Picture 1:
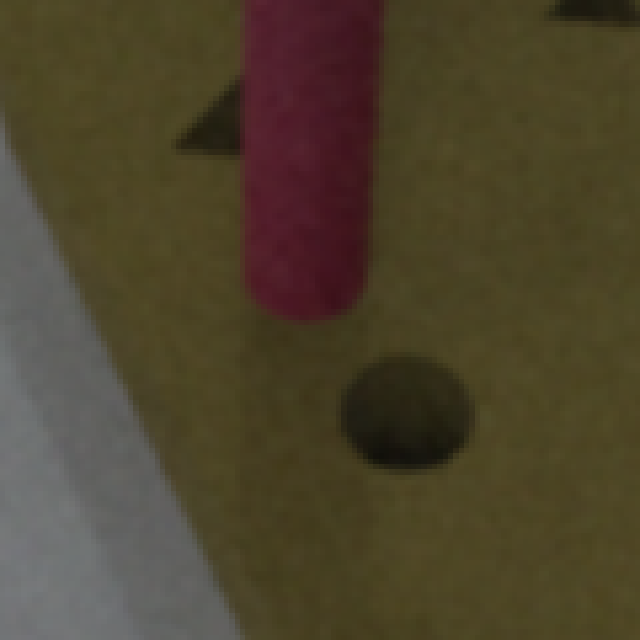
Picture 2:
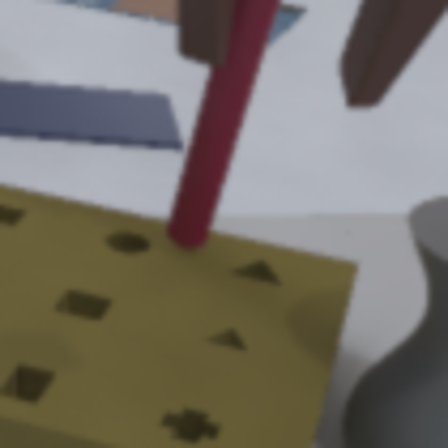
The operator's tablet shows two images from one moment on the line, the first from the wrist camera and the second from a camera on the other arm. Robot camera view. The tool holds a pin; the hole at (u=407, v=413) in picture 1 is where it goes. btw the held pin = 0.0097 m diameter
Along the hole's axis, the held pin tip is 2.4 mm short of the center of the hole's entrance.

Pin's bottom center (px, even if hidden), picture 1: [305, 285]
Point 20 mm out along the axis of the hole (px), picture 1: [410, 274]
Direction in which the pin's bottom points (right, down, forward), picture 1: [-0.12, 0.58, 0.81]
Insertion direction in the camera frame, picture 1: [-0.08, 0.44, 0.90]
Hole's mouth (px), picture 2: [127, 242]
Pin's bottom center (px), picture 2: [185, 239]
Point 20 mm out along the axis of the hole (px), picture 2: [137, 158]
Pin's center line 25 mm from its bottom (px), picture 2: [213, 141]
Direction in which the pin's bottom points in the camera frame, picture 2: [-0.19, 0.73, 0.66]
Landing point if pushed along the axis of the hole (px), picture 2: [183, 249]
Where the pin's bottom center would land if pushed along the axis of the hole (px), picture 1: [306, 301]
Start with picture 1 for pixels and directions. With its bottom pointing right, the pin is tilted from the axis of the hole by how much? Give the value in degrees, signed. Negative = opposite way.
-3
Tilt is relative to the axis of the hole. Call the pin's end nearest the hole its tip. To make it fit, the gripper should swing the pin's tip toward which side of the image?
Right
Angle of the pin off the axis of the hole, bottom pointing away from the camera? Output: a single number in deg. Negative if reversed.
-9
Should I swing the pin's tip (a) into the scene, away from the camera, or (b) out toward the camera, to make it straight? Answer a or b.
a
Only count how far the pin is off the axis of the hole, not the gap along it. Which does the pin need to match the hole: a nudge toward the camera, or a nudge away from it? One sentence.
It needs a nudge toward the camera.
